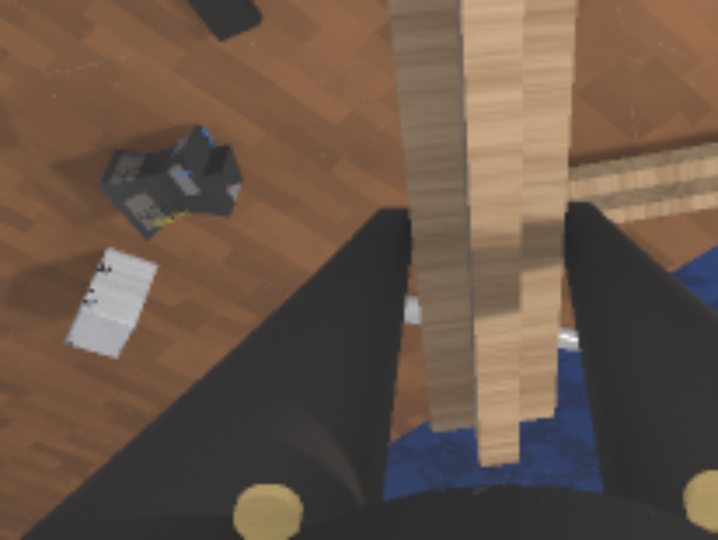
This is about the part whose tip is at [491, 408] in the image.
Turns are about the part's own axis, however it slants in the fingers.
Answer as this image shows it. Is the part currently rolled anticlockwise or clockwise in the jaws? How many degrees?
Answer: anticlockwise, 6.4°
